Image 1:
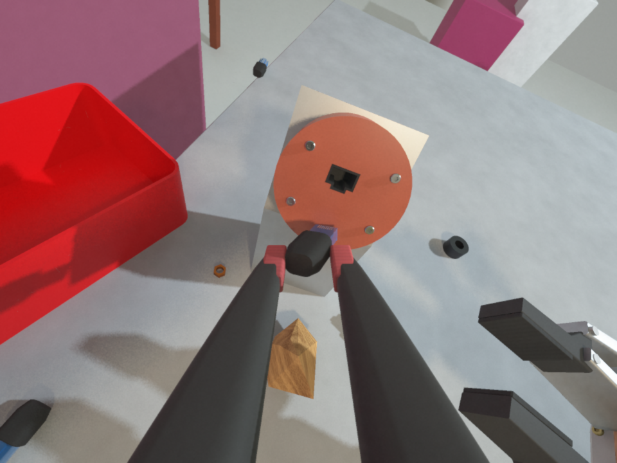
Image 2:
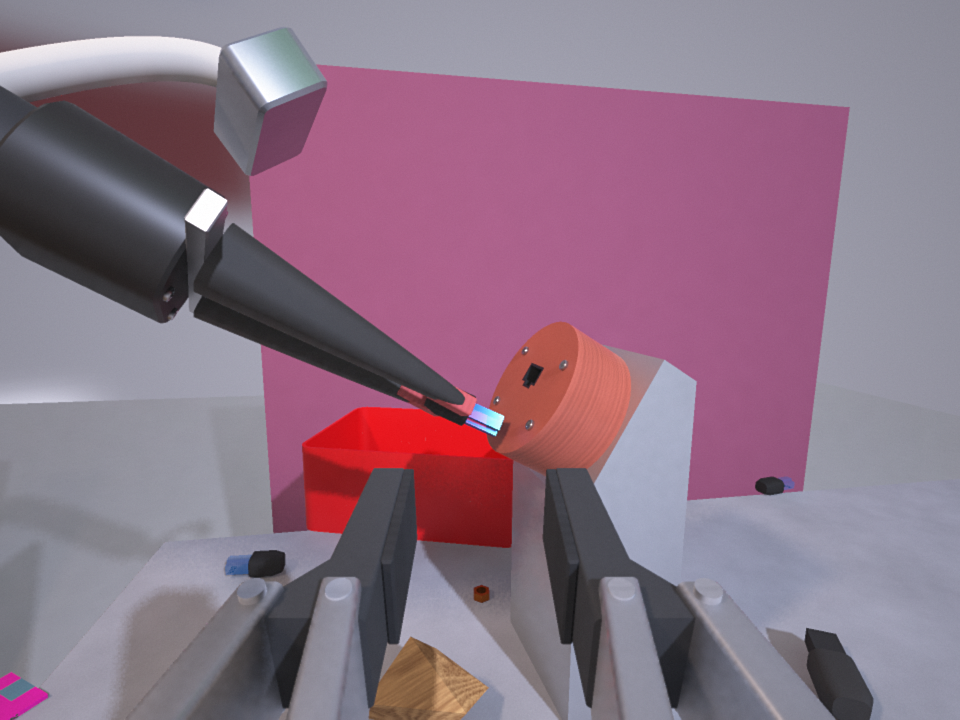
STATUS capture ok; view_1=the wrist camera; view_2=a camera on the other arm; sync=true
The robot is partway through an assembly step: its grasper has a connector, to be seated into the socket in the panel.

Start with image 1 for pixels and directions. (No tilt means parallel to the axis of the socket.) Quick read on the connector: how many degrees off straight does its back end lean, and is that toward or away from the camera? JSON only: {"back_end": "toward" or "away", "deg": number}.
{"back_end": "toward", "deg": 2}
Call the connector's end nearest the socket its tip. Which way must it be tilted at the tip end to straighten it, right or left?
left
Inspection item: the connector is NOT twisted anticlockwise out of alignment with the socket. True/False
False
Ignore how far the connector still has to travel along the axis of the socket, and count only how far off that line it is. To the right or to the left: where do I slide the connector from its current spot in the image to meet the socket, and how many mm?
To the right, 8 mm
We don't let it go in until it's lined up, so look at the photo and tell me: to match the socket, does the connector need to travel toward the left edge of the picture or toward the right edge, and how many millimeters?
Toward the right edge, 8 mm
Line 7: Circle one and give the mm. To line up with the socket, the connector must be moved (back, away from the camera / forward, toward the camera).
Forward, toward the camera, 27 mm
